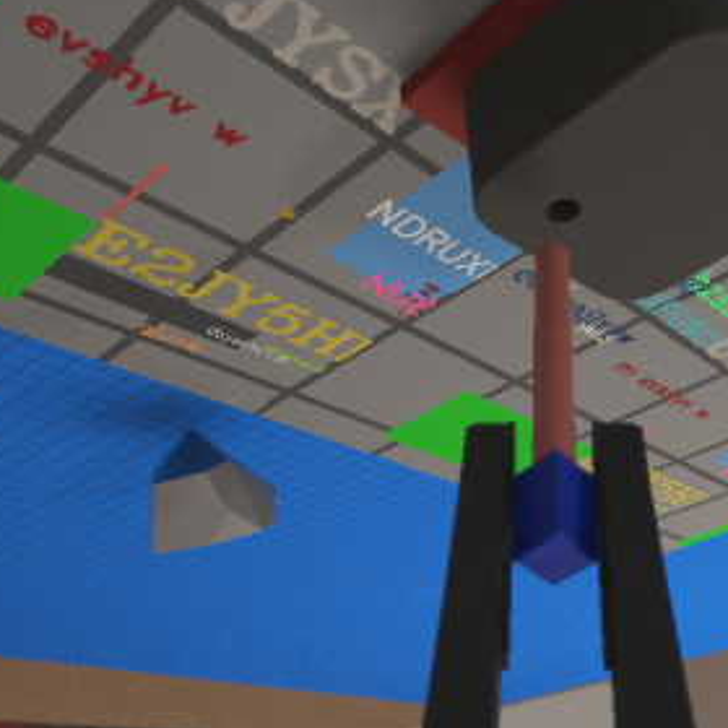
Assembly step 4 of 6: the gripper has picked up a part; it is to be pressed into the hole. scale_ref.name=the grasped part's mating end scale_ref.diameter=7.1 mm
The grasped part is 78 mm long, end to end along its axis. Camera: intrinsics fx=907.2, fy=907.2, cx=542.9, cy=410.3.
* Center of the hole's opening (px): (563, 211)
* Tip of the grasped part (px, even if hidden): (551, 256)
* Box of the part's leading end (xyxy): [537, 244, 566, 268]
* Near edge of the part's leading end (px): (550, 244)
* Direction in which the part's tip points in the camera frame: [0.00, -0.68, 0.73]
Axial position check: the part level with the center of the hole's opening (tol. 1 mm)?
No
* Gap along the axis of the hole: 11 mm
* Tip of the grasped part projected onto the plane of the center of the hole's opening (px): (545, 213)
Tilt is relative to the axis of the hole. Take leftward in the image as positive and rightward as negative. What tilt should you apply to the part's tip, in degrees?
4°
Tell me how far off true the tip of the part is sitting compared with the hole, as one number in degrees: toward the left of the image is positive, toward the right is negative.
-4°
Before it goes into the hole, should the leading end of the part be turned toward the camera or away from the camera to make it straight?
toward
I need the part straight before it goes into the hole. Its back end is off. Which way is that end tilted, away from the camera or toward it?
Toward the camera.
